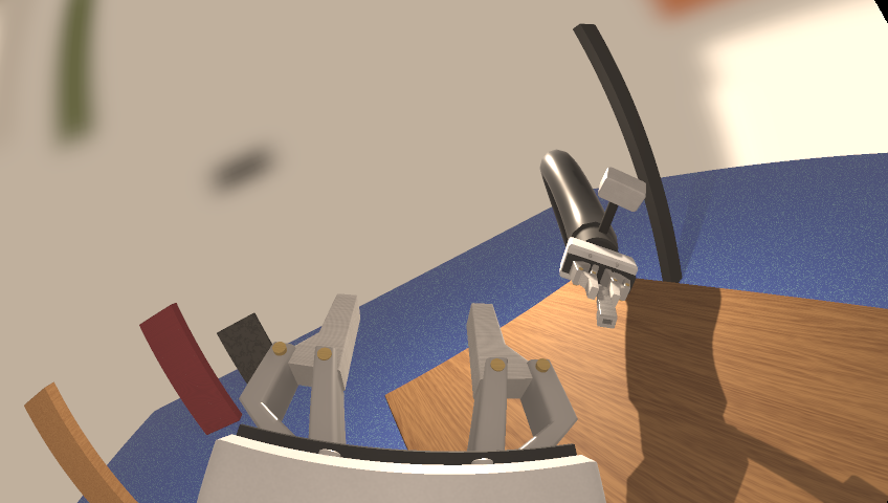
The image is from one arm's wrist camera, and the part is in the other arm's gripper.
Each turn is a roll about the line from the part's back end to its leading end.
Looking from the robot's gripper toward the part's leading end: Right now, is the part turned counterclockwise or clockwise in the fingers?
Clockwise
